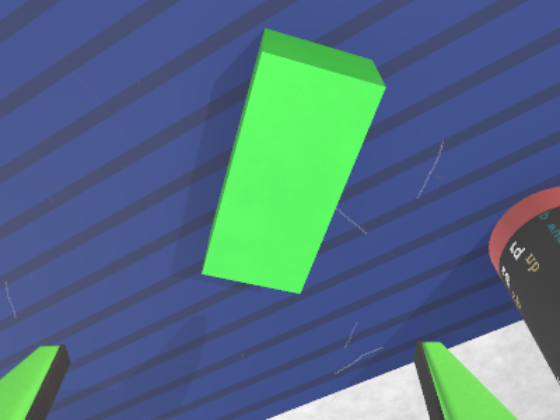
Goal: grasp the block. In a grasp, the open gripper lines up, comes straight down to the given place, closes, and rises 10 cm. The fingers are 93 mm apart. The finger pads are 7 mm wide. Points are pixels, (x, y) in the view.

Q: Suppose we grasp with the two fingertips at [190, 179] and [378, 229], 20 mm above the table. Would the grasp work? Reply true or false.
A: true
